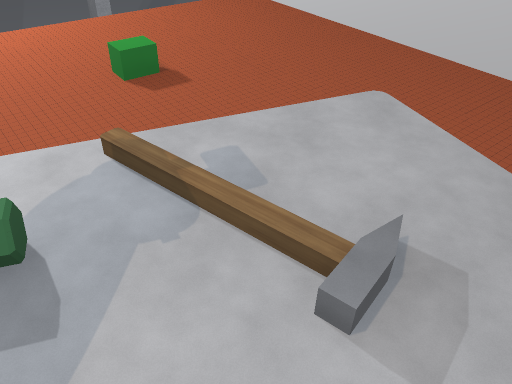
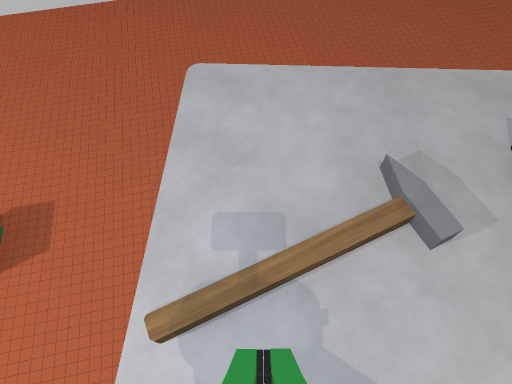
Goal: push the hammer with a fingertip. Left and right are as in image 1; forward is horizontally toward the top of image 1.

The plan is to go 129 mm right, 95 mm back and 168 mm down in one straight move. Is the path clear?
No
